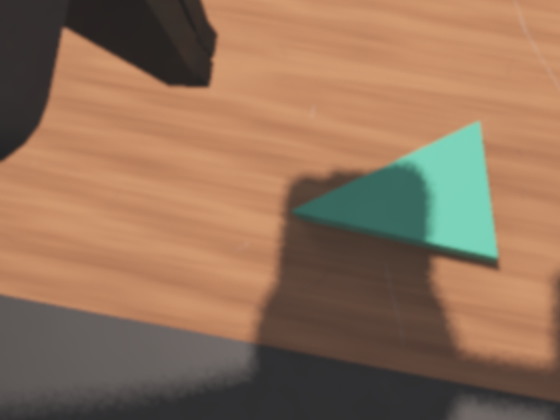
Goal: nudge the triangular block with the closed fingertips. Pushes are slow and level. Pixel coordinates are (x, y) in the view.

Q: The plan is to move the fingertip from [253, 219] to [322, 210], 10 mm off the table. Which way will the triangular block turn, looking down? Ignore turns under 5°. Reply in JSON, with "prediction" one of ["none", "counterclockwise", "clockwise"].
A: {"prediction": "none"}
